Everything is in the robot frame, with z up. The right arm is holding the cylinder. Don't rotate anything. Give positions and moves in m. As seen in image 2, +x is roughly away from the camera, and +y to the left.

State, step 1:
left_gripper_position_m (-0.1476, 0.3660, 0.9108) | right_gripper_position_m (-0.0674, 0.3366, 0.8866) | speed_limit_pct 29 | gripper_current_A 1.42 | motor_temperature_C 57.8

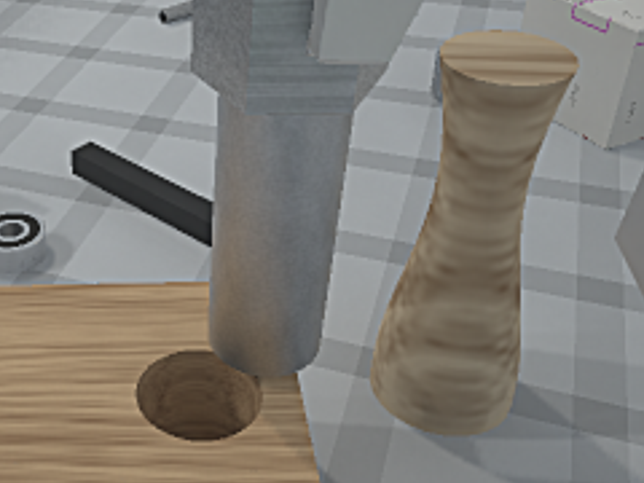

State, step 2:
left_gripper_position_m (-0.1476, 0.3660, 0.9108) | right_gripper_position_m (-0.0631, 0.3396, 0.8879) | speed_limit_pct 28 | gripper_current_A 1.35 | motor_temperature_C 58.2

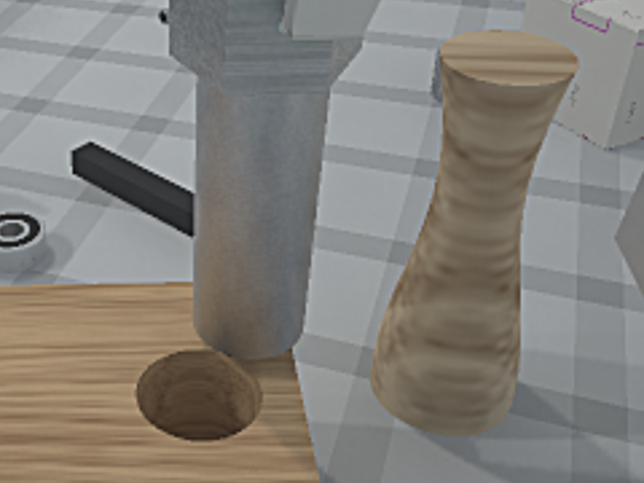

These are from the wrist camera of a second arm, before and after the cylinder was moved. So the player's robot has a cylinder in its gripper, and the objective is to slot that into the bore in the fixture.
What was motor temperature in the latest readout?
58.2 C
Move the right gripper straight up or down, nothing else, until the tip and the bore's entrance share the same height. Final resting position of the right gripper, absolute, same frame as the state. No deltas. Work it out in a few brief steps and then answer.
Now at (-0.0631, 0.3396, 0.8879)
Move by (0.0000, 0.0000, -0.0025)
x: -0.0631 + 0.0000 = -0.0631
y: 0.3396 + 0.0000 = 0.3396
z: 0.8879 - 0.0025 = 0.8854
Answer: (-0.0631, 0.3396, 0.8854)
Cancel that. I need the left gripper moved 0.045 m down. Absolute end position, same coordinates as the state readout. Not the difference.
(-0.1476, 0.3660, 0.8658)
